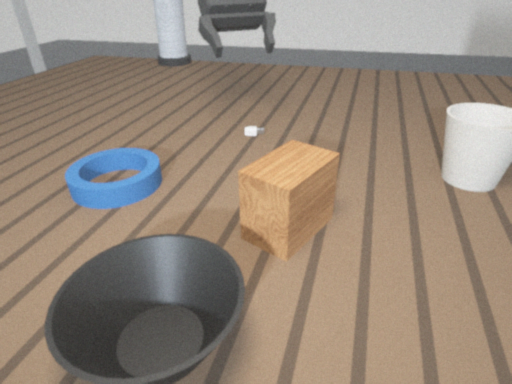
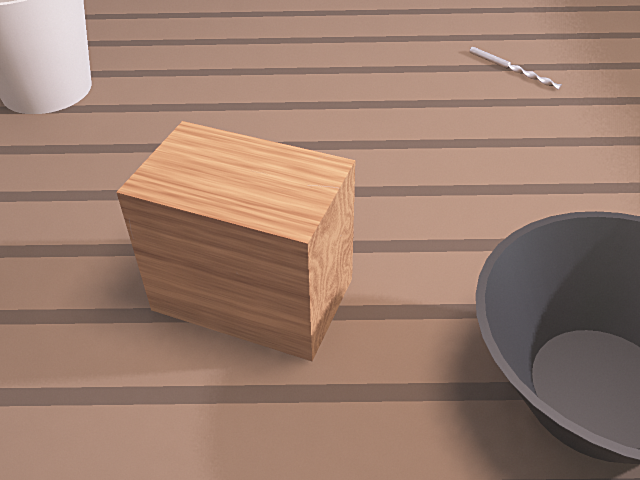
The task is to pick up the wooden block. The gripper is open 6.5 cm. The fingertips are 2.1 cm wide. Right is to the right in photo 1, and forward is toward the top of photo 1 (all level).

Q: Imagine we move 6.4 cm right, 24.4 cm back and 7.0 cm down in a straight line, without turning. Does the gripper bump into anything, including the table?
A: Yes.
